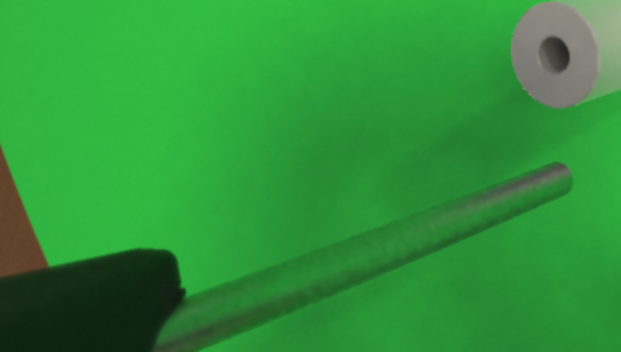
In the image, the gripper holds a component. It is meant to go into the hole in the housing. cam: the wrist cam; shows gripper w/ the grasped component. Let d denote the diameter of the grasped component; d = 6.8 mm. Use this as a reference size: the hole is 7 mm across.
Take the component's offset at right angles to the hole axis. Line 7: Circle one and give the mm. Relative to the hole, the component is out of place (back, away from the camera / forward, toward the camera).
Back, away from the camera, 8 mm
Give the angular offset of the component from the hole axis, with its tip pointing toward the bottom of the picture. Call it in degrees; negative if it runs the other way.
2
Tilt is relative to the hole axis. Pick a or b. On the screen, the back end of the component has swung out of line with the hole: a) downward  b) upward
b
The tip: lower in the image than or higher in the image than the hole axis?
Lower
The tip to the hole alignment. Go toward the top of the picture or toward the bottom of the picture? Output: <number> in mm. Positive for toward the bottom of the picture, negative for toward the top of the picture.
-22
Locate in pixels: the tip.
[558, 178]
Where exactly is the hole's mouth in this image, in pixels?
[552, 55]
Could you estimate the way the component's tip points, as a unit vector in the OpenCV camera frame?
[0.64, -0.21, 0.74]
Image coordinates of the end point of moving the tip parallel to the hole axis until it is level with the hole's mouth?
[562, 177]
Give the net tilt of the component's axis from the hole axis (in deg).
2
